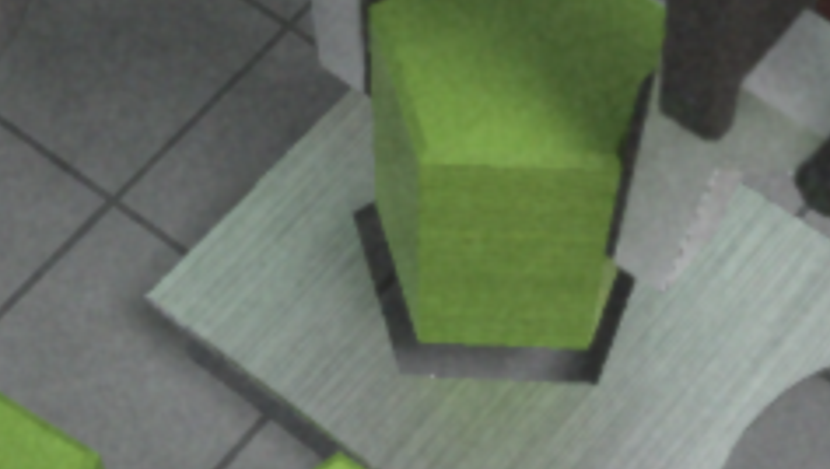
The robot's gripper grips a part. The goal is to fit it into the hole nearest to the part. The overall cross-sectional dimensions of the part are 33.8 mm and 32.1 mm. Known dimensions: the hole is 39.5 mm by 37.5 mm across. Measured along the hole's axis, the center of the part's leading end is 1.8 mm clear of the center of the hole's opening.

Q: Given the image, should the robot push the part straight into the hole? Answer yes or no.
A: Yes. It's lined up and straight, so slide it straight in.
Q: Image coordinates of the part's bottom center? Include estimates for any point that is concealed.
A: [505, 249]
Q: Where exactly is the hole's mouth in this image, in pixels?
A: [502, 262]
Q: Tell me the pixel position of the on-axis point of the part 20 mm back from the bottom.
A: [513, 164]
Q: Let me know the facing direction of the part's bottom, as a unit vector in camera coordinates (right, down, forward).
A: [0.02, 0.46, 0.89]
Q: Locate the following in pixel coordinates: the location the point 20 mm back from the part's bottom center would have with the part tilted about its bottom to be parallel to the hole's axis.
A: [514, 164]
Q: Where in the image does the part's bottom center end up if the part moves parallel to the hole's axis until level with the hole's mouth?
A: [504, 256]
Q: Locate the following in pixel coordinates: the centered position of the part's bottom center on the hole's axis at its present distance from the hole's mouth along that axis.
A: [503, 255]
